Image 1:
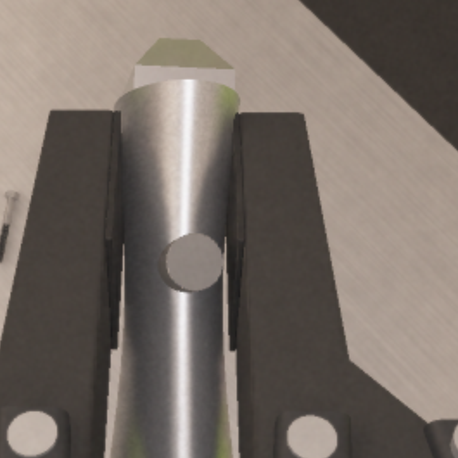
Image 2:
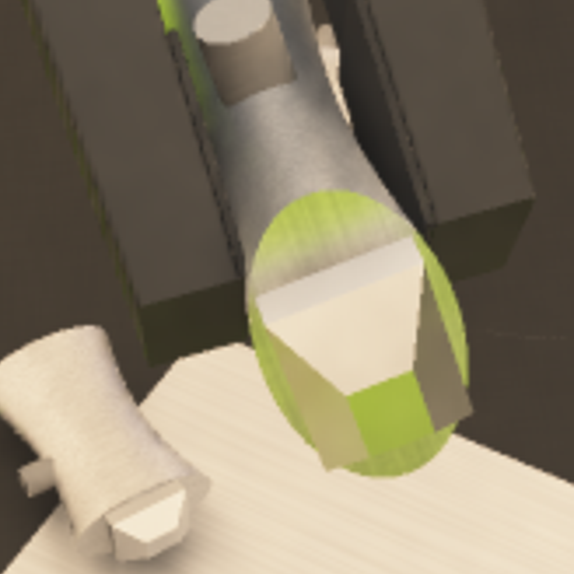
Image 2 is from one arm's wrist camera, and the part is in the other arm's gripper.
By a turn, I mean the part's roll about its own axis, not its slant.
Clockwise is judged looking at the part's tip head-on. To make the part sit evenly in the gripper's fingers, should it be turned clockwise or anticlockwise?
Clockwise
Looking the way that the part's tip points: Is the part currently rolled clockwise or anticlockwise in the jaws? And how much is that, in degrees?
8° clockwise
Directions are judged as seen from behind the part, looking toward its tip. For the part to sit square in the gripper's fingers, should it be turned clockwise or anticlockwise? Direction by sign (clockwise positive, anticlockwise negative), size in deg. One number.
-8
